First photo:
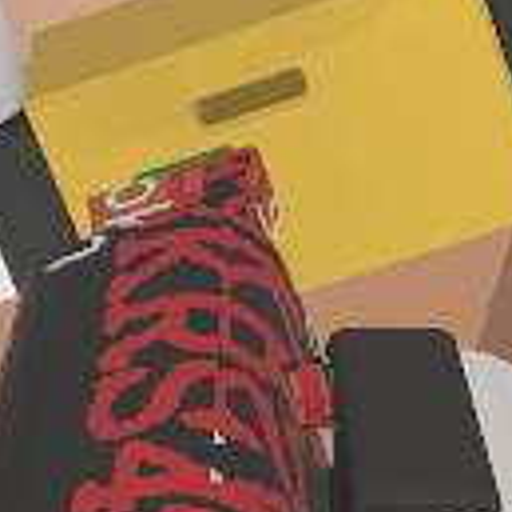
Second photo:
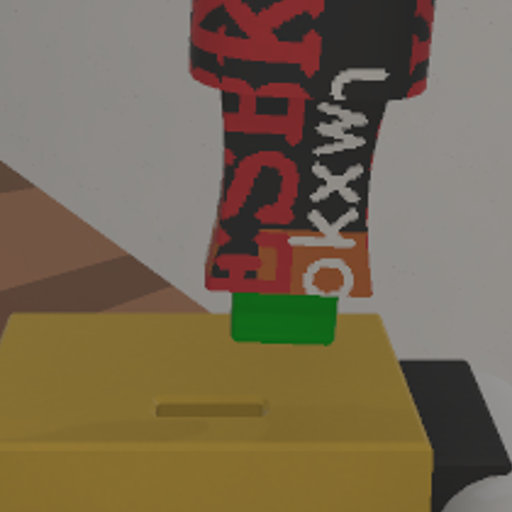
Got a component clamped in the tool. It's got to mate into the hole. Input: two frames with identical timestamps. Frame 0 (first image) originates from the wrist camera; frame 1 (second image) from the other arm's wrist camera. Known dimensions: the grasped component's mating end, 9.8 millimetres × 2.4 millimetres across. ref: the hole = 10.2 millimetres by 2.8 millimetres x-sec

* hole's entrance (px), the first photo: (251, 100)
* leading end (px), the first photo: (186, 170)
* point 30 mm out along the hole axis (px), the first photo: (272, 286)
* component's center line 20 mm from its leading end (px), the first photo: (173, 293)
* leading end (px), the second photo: (281, 337)
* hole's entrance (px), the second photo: (209, 406)
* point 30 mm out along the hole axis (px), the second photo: (210, 97)
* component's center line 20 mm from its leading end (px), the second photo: (297, 137)
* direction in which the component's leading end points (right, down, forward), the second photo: [-0.05, 0.97, 0.24]
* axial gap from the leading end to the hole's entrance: 6.3 mm
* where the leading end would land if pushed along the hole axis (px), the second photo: (280, 398)
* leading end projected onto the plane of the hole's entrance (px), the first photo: (185, 136)

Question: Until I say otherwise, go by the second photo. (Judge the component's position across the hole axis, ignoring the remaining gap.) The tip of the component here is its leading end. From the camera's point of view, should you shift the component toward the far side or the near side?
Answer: The near side

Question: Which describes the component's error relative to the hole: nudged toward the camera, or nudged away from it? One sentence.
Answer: It's nudged away from the camera.

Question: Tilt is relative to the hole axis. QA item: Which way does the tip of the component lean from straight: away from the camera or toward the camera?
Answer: The tip leans 3° away from the camera.

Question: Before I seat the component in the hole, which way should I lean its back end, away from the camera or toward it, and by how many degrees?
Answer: Away from the camera, by 3 degrees.

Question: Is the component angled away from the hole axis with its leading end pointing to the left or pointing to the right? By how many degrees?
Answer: 3 degrees left

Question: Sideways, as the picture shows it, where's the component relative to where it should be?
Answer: Too far right

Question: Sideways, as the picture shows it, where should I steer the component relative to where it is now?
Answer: Further left

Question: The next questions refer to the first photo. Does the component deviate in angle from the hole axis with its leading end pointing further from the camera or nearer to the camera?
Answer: further

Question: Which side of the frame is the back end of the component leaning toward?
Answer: Left

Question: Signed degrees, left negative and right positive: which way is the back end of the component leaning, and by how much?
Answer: -4°
